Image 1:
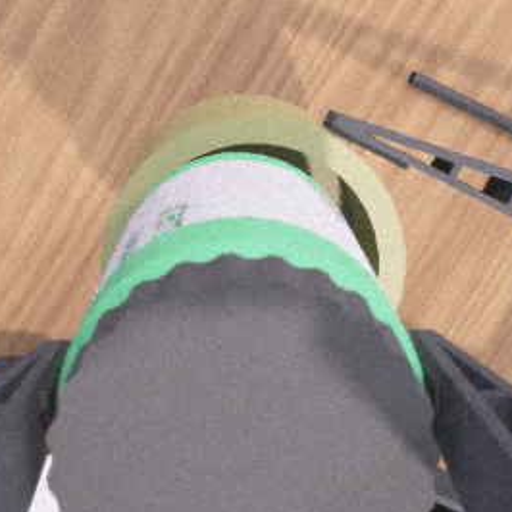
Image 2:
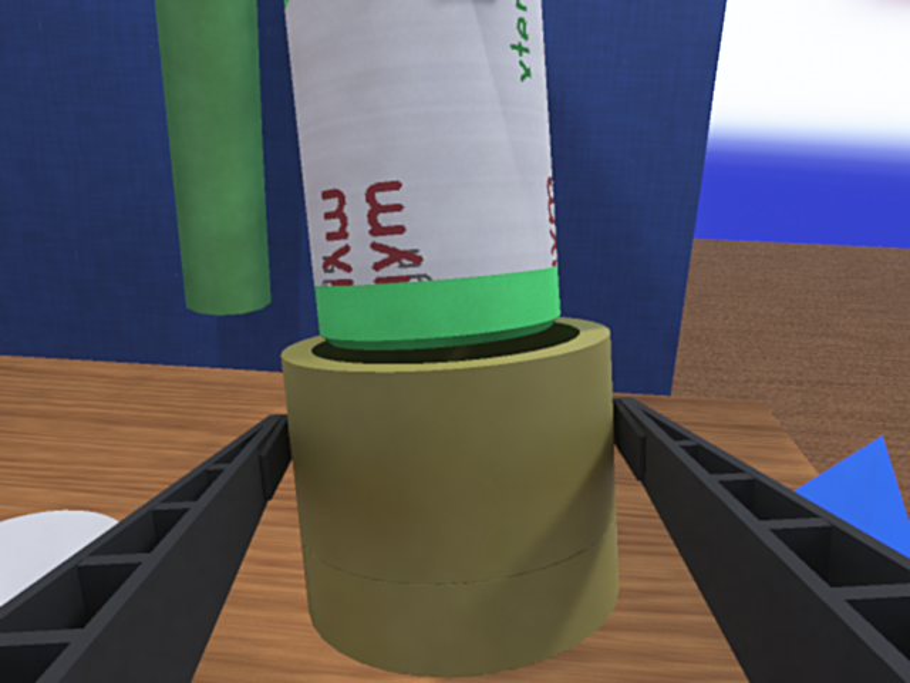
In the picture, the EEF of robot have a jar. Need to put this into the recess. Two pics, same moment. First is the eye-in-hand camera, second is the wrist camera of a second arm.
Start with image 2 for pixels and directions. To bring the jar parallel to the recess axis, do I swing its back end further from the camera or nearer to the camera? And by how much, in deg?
nearer, 1°

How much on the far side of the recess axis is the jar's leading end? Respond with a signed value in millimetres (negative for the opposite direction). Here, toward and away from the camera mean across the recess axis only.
3.5

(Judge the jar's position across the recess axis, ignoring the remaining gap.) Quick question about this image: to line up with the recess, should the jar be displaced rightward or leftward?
It should be displaced rightward.

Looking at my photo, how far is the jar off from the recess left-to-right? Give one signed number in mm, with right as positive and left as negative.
-0.9 mm
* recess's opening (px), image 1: (253, 268)
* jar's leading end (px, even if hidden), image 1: (236, 266)
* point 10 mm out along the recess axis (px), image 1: (256, 281)
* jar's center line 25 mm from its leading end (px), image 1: (237, 302)
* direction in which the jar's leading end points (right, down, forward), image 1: [0.00, -0.23, 0.97]
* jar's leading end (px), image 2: (441, 331)
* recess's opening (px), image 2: (446, 337)
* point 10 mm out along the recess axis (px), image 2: (442, 288)
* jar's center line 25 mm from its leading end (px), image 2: (430, 208)
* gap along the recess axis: 0.8 mm
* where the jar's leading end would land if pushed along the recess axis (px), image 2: (441, 335)
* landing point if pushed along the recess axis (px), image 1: (236, 265)

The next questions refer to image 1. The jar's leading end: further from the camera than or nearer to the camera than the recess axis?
nearer

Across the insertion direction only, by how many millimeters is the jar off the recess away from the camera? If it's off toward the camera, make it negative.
-1.3 mm
